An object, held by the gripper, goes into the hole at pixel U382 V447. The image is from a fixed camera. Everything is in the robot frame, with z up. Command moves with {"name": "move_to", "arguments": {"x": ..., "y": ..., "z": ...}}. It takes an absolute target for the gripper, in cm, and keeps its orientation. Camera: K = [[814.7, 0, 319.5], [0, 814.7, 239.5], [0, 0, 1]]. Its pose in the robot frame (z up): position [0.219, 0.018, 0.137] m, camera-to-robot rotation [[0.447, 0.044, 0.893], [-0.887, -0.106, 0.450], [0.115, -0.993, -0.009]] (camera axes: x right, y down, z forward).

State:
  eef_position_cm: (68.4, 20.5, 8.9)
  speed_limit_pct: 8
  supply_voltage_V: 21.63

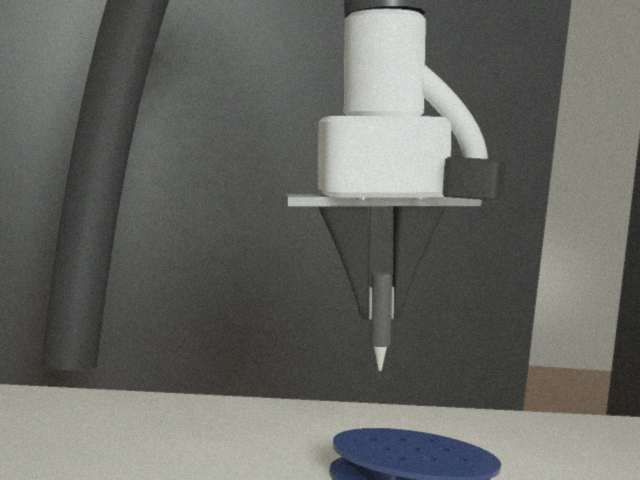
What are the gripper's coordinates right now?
(68.4, 20.5, 8.9)
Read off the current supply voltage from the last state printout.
21.63 V
